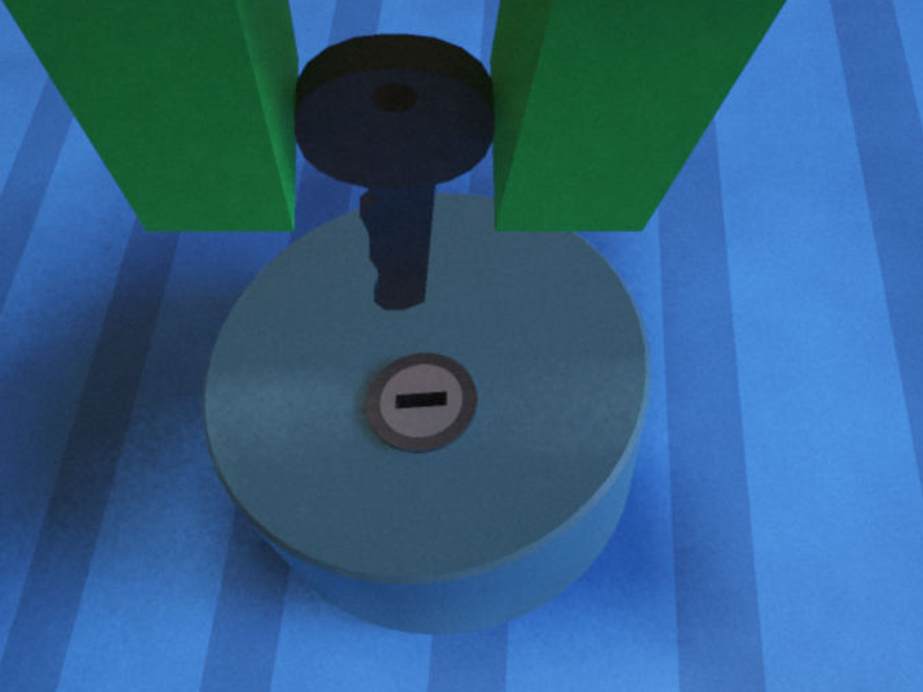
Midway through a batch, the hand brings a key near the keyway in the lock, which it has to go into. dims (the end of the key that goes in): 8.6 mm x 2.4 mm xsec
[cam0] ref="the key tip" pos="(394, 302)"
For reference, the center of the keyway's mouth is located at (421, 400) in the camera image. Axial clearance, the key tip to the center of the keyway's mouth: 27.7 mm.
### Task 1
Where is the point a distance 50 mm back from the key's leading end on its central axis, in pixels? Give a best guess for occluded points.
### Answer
(394, 69)
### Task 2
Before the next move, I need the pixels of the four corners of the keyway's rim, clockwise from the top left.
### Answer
(395, 394), (446, 391), (447, 405), (395, 409)
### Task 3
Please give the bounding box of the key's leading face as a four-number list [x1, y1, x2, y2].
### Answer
[385, 295, 403, 310]
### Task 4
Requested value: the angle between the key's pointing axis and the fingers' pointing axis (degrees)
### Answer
0°
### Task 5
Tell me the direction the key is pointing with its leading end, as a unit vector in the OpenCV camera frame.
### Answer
[0.00, 0.21, 0.98]
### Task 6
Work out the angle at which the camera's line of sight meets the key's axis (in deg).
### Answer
23°
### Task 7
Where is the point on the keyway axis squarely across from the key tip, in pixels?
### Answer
(394, 306)
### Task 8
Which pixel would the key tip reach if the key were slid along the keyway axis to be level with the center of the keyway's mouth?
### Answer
(421, 396)
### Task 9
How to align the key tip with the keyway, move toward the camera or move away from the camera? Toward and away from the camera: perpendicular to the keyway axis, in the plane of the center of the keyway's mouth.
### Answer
toward
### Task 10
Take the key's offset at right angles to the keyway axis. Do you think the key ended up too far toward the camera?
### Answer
No
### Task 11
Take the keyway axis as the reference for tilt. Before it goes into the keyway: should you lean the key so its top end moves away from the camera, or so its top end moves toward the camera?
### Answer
away
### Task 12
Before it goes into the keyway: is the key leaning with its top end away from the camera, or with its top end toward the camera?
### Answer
toward
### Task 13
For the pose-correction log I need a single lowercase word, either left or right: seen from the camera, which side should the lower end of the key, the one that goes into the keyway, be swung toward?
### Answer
right
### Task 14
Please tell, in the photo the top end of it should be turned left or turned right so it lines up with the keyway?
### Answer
left
